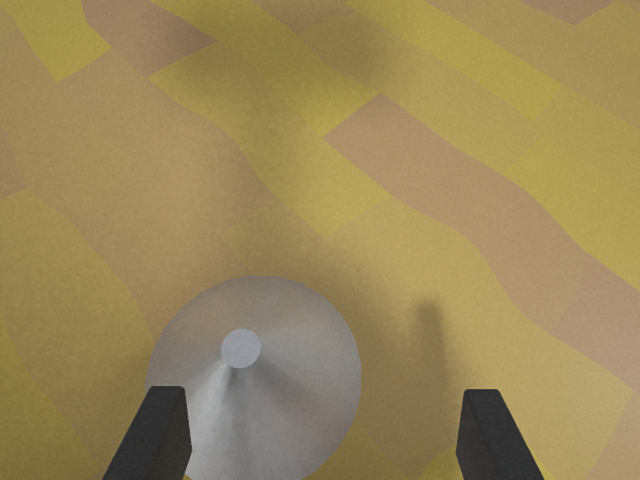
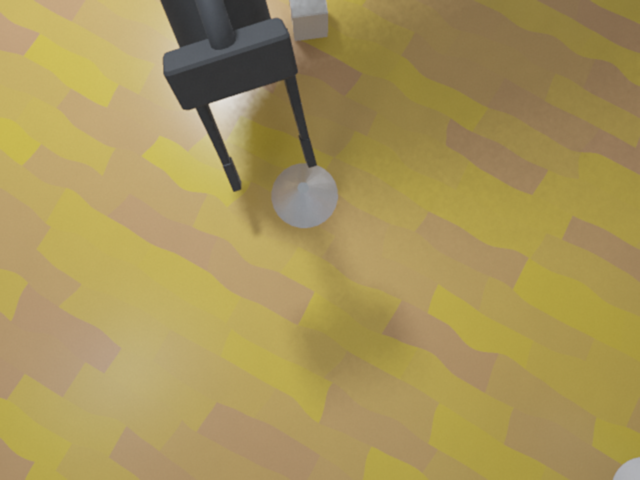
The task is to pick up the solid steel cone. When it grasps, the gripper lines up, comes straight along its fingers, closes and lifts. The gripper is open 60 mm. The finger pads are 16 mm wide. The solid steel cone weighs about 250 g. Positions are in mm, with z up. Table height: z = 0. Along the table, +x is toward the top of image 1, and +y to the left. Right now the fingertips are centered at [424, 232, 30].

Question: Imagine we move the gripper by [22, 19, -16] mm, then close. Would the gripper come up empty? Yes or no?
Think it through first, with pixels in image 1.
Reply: Open fingertips: [143, 345] and [362, 347]
Their height above the table: 14 mm
Way in: clear.
The fingers overlap it by 16 mm from their tips.
They meet a corner or a slope.
That's too steep for friction to hold.
Answer: Yes

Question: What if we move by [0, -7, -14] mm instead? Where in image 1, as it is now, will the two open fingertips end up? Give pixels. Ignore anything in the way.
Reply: [229, 428] and [471, 430]

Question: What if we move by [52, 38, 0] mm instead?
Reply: [75, 222] and [293, 223]

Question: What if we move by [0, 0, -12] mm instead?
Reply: [201, 427] and [446, 430]
